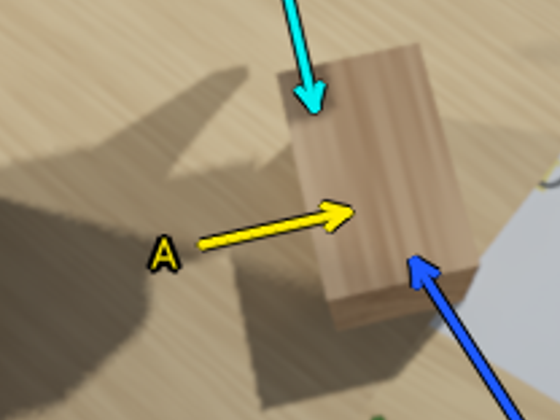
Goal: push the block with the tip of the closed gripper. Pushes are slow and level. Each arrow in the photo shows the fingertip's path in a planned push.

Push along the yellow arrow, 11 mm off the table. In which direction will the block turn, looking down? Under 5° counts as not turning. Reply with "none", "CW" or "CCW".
none
